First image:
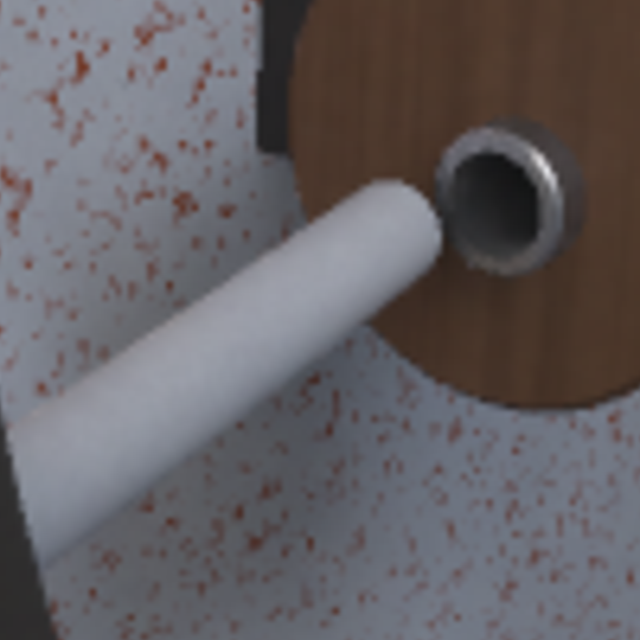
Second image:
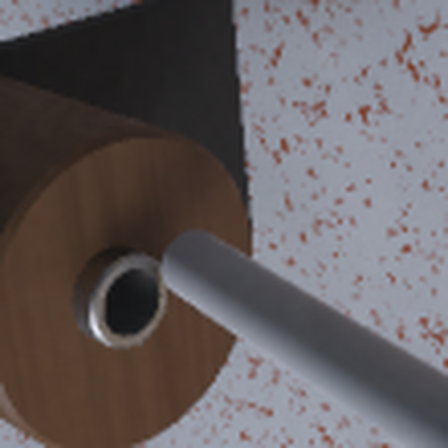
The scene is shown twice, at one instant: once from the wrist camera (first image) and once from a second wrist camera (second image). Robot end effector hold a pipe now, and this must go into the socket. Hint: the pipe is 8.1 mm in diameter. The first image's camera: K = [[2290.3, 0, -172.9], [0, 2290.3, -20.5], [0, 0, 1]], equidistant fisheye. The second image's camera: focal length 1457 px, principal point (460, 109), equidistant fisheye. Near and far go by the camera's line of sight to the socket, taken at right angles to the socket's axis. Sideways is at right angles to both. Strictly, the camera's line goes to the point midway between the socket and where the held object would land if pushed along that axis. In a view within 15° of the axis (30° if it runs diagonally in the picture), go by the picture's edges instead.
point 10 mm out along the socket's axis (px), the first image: (420, 243)
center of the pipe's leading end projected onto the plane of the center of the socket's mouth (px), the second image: (178, 256)
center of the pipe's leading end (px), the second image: (191, 262)
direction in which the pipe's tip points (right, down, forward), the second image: [-0.64, -0.24, 0.73]
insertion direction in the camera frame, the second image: [-0.76, -0.19, 0.63]
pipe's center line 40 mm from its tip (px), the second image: (399, 394)
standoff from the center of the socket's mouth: 2.5 mm
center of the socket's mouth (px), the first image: (494, 205)
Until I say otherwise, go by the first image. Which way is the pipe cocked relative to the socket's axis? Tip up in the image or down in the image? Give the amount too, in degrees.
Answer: up, 5 degrees
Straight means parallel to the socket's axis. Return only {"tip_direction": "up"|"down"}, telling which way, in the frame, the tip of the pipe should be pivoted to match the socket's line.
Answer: {"tip_direction": "down"}
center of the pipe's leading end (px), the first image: (391, 231)
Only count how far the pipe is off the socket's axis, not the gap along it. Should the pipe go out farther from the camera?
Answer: No
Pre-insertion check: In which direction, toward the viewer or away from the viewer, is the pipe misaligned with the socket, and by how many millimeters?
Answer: Away from the viewer, 7.9 mm
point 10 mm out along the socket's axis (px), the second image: (186, 328)
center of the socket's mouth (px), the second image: (131, 302)
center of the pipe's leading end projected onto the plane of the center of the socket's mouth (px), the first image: (410, 222)
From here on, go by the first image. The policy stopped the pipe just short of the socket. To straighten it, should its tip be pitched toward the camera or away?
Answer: Its tip should be pitched toward the camera.
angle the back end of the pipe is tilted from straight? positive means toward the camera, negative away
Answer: +8°
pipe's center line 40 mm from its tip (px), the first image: (120, 431)
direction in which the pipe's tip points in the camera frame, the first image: [0.61, -0.22, 0.76]
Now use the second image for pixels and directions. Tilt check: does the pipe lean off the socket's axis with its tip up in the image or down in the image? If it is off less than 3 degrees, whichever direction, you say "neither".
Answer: up
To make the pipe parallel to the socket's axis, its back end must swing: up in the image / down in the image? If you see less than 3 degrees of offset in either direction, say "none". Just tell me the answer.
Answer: up
